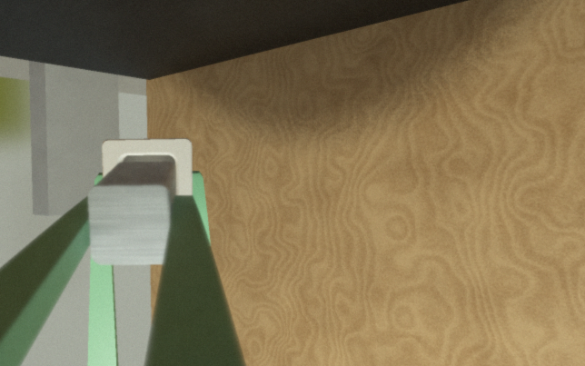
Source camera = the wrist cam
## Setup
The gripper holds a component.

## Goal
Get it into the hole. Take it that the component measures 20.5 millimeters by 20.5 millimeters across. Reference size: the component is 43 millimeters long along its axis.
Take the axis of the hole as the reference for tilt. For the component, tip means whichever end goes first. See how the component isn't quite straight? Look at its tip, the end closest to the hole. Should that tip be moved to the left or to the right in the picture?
Left
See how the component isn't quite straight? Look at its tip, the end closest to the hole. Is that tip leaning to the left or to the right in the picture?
Right
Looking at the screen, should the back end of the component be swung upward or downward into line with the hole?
upward
